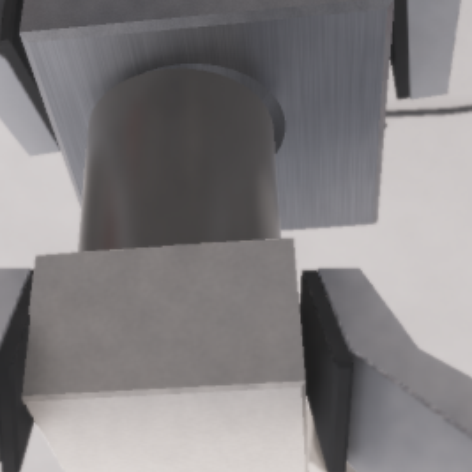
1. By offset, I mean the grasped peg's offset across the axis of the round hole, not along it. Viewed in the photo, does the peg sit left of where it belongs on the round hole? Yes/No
Yes
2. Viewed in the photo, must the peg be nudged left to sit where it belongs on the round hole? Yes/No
No
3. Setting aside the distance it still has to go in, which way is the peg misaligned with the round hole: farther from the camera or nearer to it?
Nearer
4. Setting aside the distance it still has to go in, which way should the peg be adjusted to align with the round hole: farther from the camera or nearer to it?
Farther
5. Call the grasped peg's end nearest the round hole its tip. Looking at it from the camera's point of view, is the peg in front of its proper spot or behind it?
front
